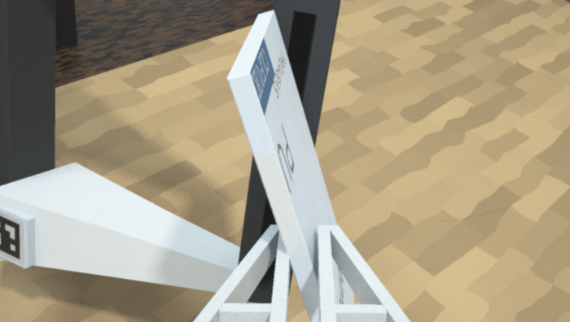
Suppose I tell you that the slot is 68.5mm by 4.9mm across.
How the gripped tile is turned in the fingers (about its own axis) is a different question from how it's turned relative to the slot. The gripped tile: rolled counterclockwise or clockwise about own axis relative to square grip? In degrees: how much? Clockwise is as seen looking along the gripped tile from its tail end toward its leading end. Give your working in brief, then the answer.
Across its leading end, its midline runs from (303, 159) to (317, 156)
Square in the fingers, that would run from (302, 157) to (317, 158)
So it's rolled about 16° counterclockwise
=> Counterclockwise, 16°
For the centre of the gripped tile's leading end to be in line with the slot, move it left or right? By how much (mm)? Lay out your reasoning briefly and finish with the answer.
Leading end at (310, 157), slot at (281, 163)
Gap along the axis ≈ 1.4 mm
Pushed straight in, it lands at (310, 155)
Its miss has a component of 27.6 px right
Scale that way ≈ 4.36 px/mm
Offset = 27.6 / 4.36 = 6.3 mm
=> Left, 6.3 mm
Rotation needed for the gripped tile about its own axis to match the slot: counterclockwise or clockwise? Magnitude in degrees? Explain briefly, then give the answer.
Across its leading end, its midline runs from (303, 159) to (317, 156)
Matched to the slot, that would run from (302, 156) to (317, 159)
So it's rolled about 25° counterclockwise
=> Clockwise, 25°
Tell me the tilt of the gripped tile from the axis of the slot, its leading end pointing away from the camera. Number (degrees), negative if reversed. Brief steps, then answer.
If it were straight, the gripped tile would be seen about 20° from end-on
It's seen about 23° from end-on
Its tail end leans 23 - 20 = 3° farther from the camera, so its leading end points closer to the camera
=> -3
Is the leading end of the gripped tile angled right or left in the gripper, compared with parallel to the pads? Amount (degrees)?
Right, 1°
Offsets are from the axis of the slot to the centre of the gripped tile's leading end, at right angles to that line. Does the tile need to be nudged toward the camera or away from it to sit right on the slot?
Away from it
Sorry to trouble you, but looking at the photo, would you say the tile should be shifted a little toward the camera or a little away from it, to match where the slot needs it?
away
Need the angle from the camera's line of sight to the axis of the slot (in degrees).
21°
